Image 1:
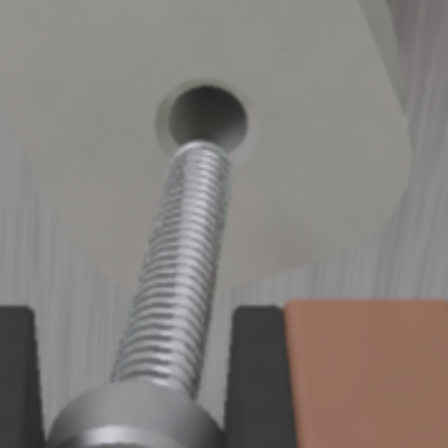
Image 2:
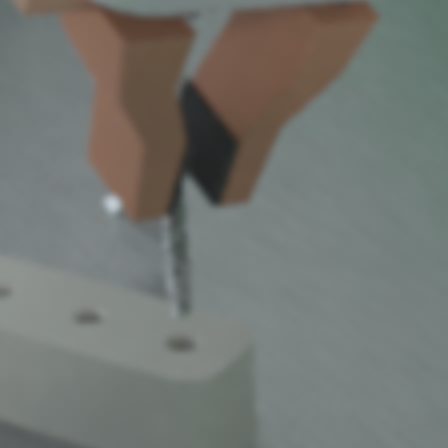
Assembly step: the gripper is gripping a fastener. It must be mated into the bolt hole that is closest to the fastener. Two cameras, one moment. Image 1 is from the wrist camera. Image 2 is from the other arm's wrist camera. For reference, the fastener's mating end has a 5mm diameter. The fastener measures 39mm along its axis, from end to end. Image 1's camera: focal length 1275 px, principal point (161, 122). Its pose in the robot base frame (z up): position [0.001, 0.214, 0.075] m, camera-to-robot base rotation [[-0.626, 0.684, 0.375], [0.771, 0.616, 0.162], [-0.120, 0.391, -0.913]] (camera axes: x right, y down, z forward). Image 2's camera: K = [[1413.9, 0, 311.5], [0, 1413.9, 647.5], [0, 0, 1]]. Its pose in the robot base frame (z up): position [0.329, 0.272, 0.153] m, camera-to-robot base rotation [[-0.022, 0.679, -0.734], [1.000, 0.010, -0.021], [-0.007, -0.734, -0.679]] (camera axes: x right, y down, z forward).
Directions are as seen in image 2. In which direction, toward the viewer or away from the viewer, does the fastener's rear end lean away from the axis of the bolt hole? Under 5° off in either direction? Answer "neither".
neither
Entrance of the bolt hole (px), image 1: (206, 127)
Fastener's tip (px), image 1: (201, 169)
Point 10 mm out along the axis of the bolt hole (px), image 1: (195, 180)
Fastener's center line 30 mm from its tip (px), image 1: (150, 405)
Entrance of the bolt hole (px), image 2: (183, 342)
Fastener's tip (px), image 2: (182, 312)
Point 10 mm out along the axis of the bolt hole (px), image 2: (180, 304)
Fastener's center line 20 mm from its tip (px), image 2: (176, 231)
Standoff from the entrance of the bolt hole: 8 mm
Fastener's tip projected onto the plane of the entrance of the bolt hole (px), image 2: (184, 342)
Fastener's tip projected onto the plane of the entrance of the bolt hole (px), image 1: (210, 128)
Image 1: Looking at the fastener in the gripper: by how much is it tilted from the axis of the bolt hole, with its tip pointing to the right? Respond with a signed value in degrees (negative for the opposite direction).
0
